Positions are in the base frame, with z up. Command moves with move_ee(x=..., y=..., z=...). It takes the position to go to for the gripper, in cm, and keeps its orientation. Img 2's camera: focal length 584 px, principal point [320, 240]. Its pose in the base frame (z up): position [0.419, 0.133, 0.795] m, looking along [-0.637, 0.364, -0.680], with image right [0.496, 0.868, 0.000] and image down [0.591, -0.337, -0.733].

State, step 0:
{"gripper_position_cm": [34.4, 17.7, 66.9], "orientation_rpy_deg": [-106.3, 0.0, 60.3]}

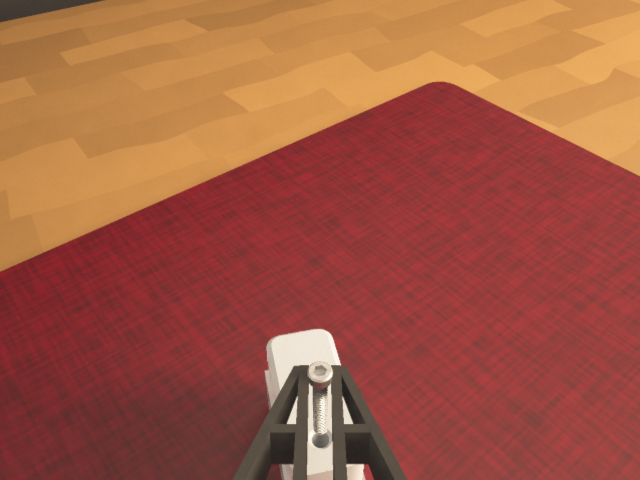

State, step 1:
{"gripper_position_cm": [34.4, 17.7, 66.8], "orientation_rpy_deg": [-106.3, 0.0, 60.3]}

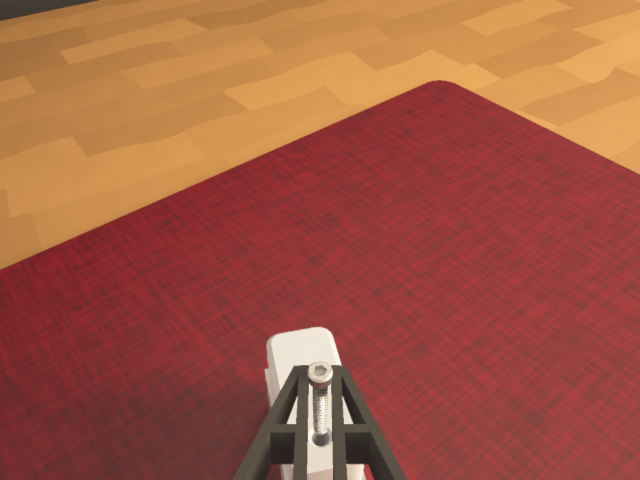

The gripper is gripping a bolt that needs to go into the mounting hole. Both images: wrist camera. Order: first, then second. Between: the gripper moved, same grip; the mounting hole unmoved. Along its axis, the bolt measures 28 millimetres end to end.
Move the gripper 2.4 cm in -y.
move_ee(x=34.4, y=15.3, z=66.8)

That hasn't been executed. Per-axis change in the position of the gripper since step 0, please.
[0.0, 0.0, -0.1]

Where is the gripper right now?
[34.4, 17.7, 66.8]
